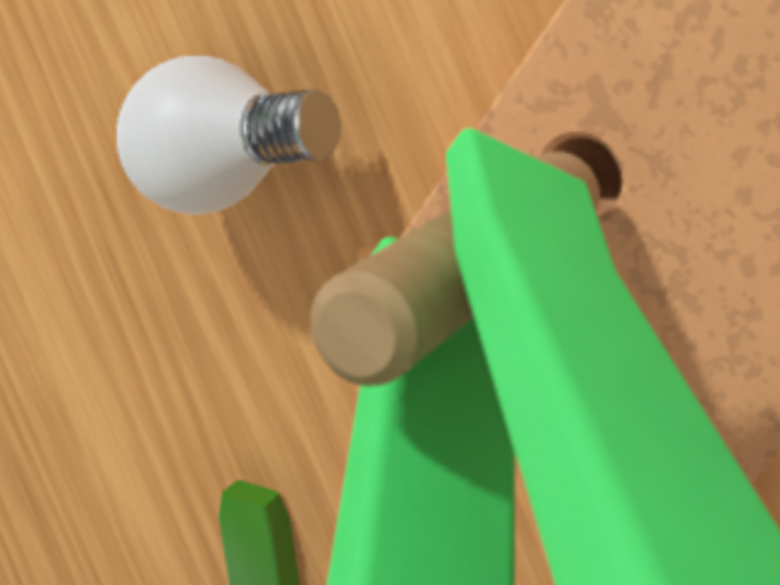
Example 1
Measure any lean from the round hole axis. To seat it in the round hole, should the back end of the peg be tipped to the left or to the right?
left
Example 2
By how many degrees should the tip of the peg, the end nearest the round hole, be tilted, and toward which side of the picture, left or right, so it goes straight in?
5° to the right
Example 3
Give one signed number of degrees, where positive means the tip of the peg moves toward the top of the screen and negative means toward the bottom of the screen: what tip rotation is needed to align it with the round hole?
4
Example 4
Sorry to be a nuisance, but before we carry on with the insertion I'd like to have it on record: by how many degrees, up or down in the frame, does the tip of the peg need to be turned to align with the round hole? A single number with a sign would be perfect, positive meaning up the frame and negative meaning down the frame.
+4°
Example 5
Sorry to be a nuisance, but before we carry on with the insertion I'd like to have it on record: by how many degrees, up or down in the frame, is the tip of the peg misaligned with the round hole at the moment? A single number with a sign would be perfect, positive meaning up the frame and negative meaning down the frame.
-4°
